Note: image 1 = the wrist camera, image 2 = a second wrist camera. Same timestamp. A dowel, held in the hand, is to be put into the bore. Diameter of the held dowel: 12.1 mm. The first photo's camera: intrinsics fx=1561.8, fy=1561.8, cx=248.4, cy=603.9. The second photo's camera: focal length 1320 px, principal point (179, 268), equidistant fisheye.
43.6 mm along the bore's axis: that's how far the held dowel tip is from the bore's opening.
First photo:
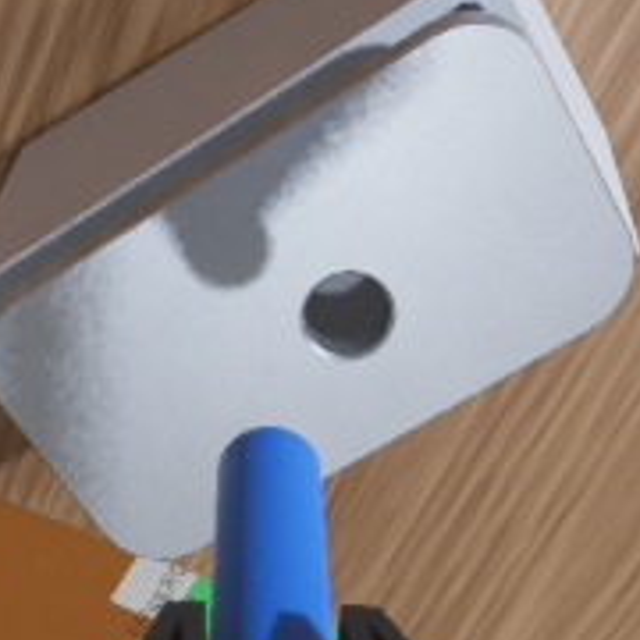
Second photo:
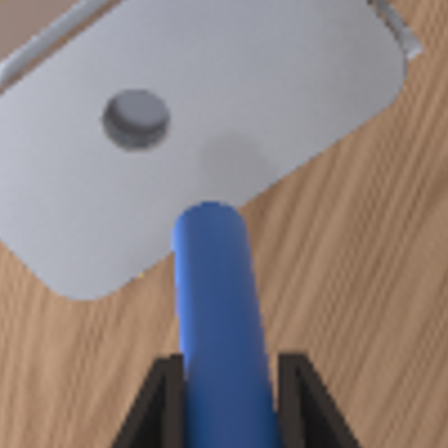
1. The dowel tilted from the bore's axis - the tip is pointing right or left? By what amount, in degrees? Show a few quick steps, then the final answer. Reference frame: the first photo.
Tip at (269, 466)
30 mm back along its center line: (270, 608)
If it were straight, that would be at (285, 608)
The difference has a component of 15.0 px left
At about 9.81 px/mm, that's 15.0 / 9.81 = 1.5 mm
Its tail end leans asin(1.5 / 30) = 3° that way, so its tip points right
So: right, 3°
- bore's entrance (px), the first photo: (347, 316)
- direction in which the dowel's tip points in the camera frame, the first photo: [0.01, -0.56, 0.83]
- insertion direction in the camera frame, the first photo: [-0.04, -0.55, 0.83]
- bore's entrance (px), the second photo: (137, 121)
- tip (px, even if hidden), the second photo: (209, 230)
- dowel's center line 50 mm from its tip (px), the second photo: (231, 421)
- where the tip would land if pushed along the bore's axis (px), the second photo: (207, 114)
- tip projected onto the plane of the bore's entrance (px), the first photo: (252, 318)
